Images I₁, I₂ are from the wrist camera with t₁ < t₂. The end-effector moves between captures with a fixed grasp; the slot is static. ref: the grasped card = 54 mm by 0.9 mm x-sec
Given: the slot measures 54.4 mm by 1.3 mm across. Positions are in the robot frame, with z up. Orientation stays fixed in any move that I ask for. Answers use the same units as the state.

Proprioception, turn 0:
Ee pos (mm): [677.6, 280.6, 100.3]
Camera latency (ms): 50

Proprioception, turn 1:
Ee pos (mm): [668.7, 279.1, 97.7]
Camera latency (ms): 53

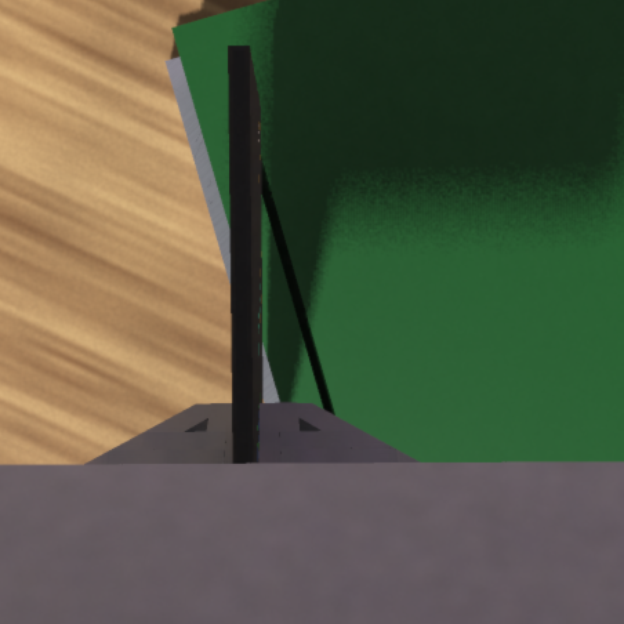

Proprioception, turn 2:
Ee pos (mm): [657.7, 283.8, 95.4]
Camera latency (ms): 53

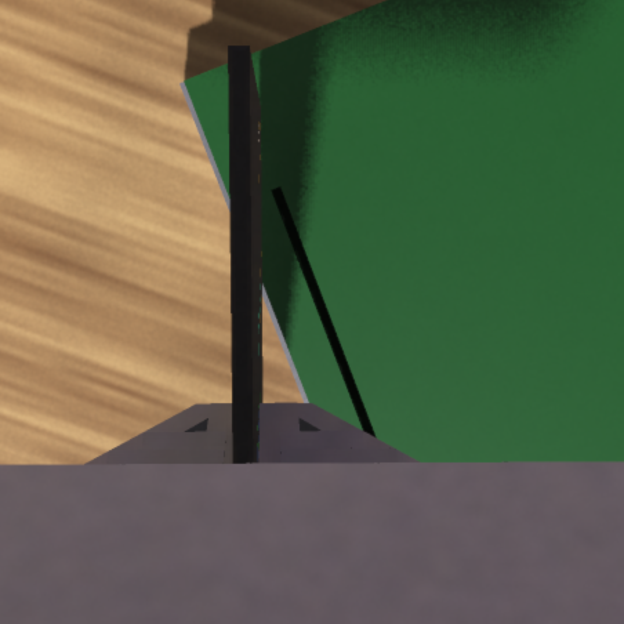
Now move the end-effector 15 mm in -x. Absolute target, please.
[642.7, 283.8, 95.4]
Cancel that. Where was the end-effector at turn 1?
[668.7, 279.1, 97.7]
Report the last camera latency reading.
53 ms
